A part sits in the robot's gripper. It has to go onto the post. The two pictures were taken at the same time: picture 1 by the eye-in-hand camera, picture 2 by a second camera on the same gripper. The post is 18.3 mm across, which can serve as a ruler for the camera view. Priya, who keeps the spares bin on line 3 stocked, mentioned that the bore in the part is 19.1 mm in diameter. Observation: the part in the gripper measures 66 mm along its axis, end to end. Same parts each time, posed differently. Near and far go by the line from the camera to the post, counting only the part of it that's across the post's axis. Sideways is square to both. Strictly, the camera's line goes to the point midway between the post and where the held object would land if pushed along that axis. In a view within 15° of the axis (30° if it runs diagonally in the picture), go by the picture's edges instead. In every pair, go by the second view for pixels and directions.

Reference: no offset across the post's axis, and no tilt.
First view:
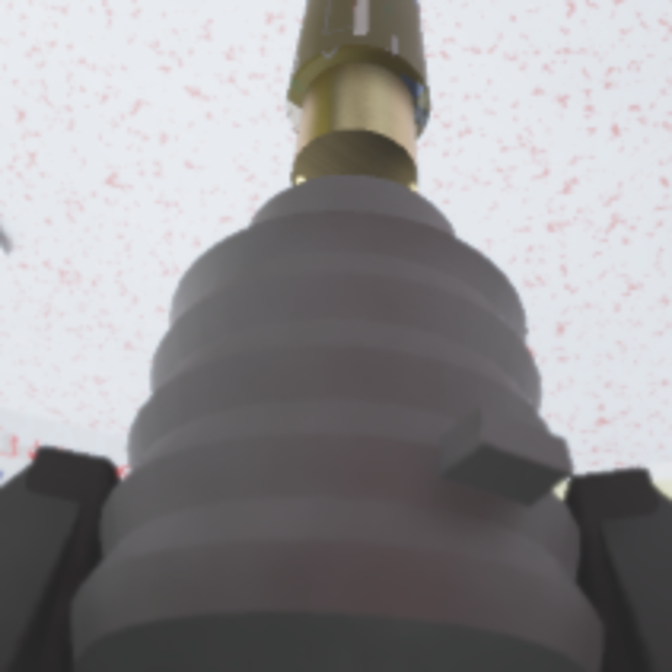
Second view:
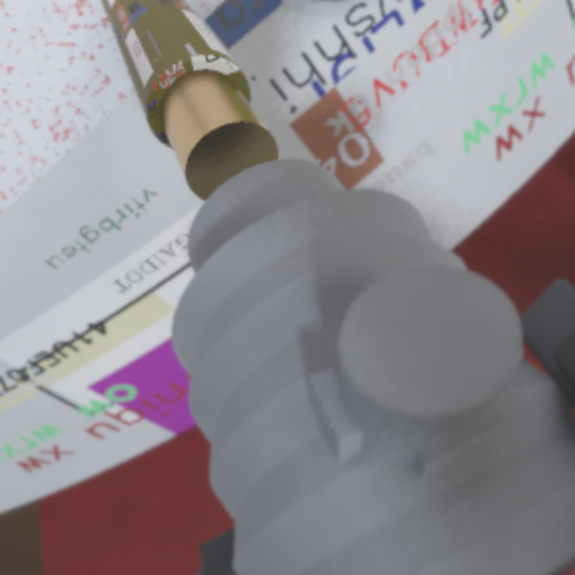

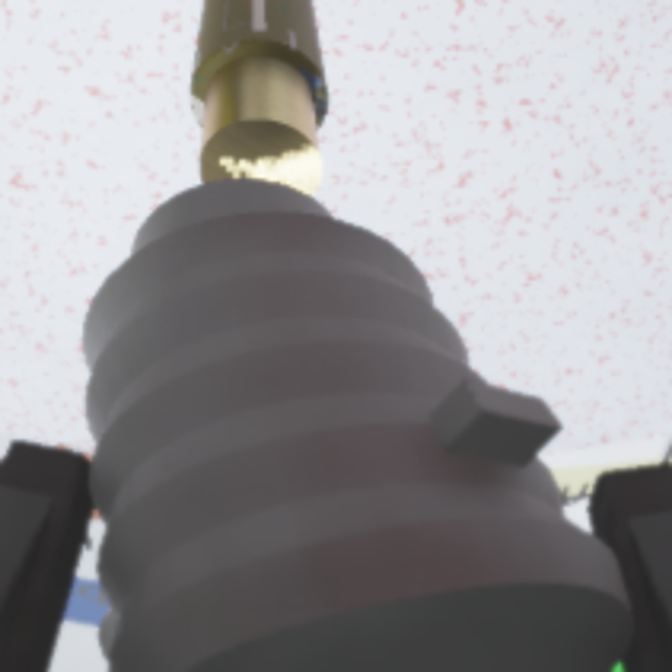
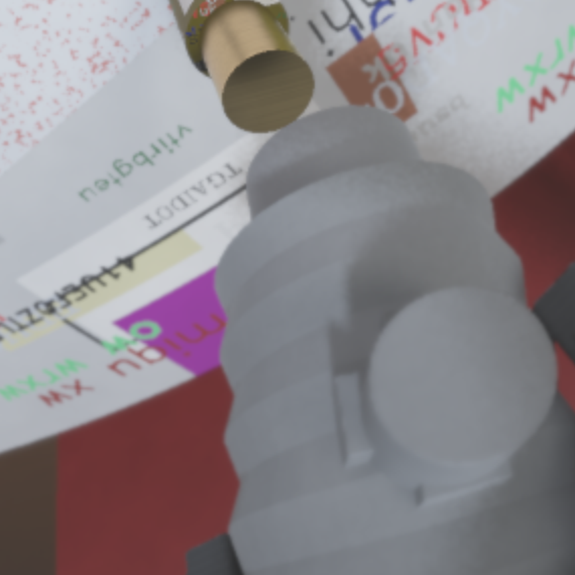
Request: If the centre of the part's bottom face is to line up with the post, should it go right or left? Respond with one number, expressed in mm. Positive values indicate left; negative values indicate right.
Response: +3
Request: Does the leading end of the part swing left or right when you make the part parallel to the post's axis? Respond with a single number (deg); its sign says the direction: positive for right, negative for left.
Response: -8
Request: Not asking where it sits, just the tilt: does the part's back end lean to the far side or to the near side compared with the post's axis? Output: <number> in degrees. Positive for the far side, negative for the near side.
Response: +3
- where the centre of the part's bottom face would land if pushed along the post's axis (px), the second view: (283, 85)

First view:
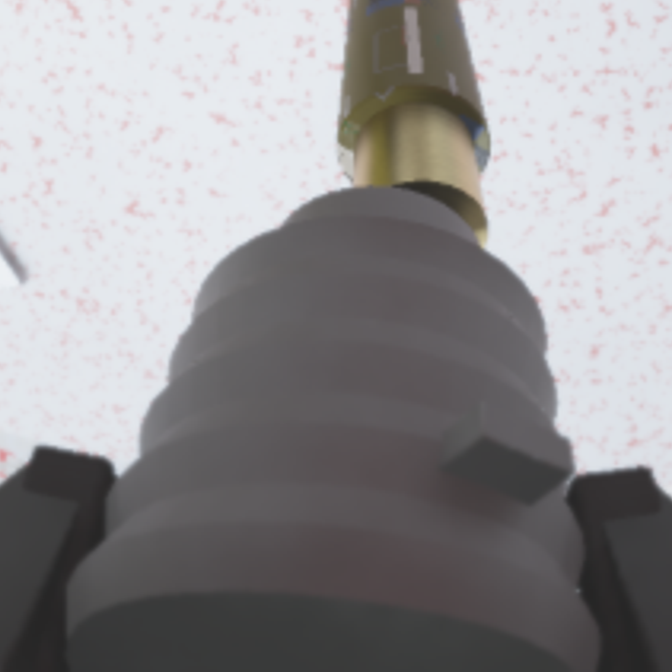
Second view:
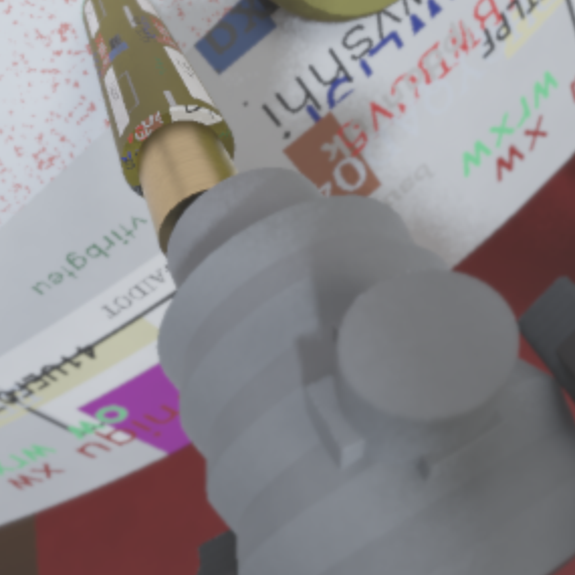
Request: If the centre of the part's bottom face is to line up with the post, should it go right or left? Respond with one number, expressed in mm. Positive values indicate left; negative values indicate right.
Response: +5
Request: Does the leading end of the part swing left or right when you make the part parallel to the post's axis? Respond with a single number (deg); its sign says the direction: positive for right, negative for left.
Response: +4
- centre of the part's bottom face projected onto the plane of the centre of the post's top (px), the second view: (232, 208)

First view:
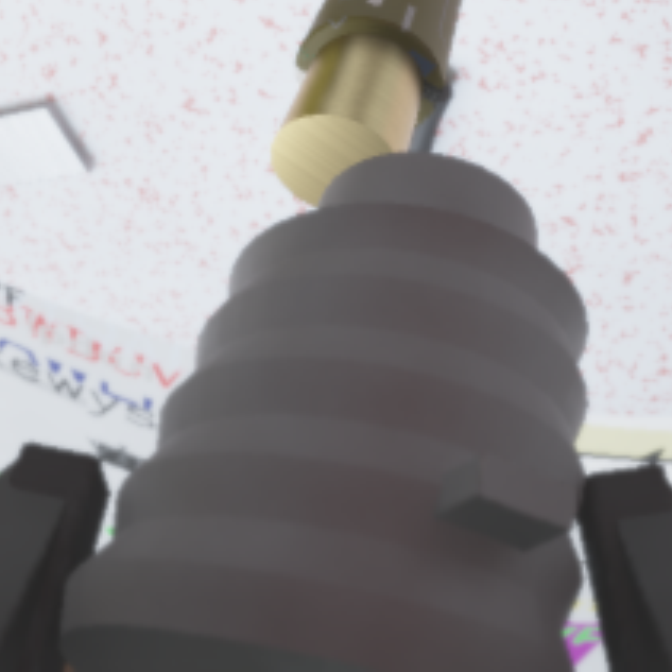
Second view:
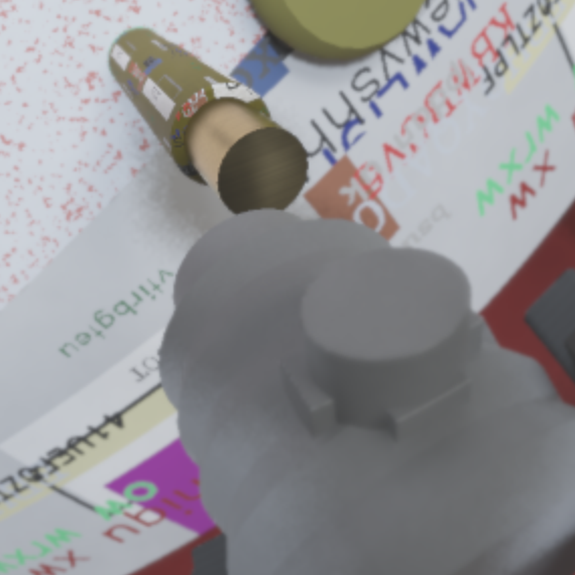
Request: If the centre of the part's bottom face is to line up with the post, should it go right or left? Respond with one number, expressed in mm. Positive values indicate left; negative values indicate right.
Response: -14
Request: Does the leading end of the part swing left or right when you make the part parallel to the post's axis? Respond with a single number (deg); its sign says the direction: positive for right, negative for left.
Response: 0
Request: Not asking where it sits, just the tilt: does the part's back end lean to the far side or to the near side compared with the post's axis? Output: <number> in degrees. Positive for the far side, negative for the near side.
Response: 0
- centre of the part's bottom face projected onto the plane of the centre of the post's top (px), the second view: (223, 242)
